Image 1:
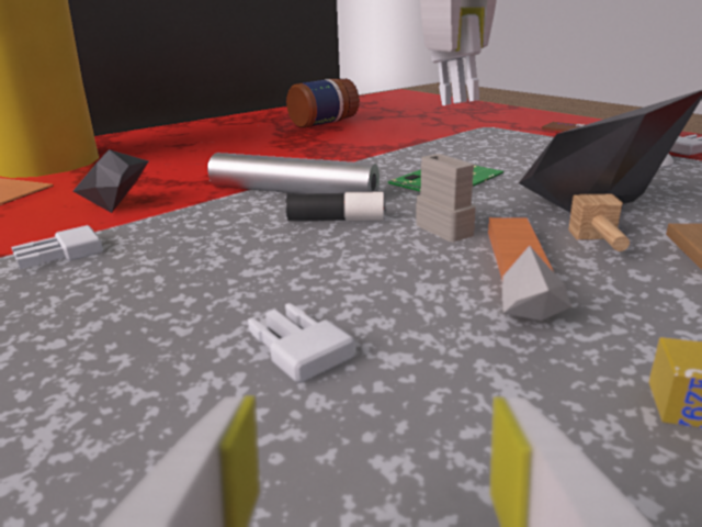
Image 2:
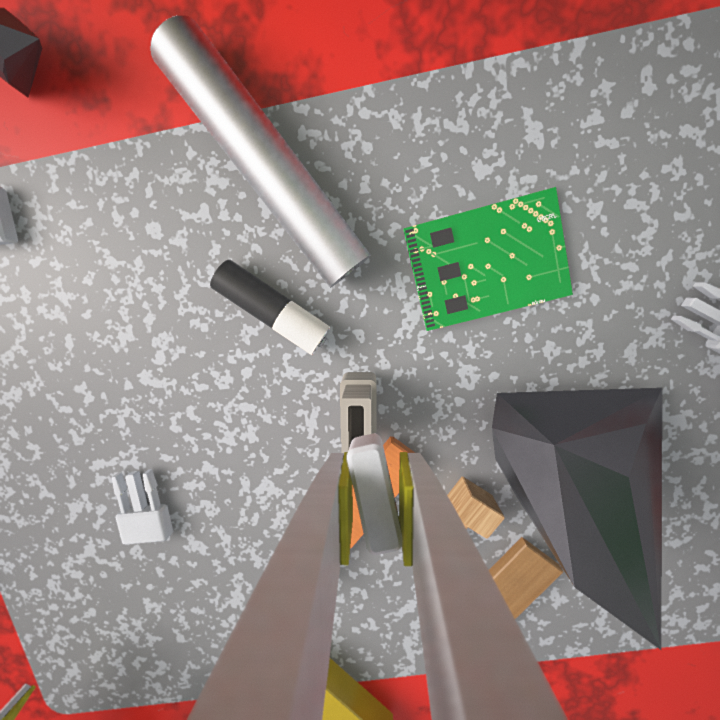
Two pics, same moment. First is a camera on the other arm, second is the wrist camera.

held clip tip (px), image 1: (460, 102)
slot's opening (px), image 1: (447, 160)
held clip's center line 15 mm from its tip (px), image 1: (457, 68)
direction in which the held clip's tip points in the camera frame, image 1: [0.15, 0.96, 0.25]
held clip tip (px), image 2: (374, 462)
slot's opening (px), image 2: (356, 431)
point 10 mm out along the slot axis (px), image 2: (354, 442)
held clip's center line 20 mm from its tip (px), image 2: (374, 480)
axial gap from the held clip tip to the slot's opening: 25 mm
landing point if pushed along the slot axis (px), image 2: (374, 430)
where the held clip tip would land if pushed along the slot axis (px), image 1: (457, 158)
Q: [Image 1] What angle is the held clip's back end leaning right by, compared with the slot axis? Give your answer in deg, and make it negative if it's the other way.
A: -8
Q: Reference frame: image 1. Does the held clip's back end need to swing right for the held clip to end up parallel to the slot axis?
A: yes
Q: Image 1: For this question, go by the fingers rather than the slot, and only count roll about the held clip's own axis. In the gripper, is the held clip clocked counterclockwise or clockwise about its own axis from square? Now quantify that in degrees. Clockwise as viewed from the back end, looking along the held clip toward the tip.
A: 12° counterclockwise
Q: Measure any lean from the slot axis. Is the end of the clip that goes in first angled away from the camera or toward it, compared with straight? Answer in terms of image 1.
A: toward
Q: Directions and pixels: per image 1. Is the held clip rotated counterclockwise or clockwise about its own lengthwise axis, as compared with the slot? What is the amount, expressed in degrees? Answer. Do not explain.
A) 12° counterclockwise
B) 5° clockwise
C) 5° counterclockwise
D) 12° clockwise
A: A
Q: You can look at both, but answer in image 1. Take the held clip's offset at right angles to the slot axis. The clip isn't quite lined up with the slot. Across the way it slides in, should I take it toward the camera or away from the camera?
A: toward
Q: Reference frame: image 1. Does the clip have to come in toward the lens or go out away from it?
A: in
